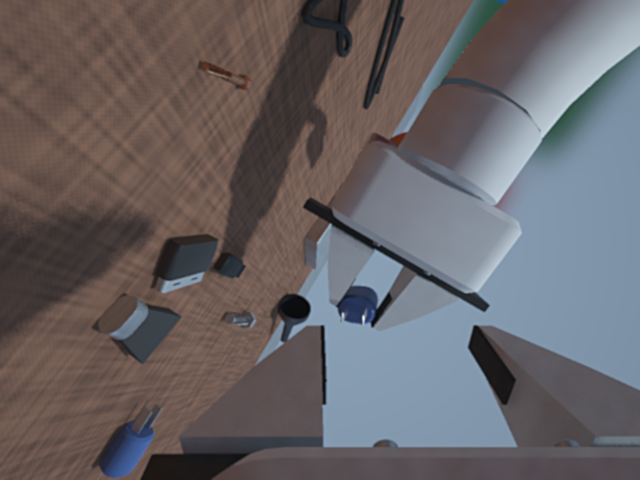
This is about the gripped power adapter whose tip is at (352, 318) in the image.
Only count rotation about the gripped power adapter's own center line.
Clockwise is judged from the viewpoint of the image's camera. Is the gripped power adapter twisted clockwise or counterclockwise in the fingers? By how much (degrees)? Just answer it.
counterclockwise, 29 degrees
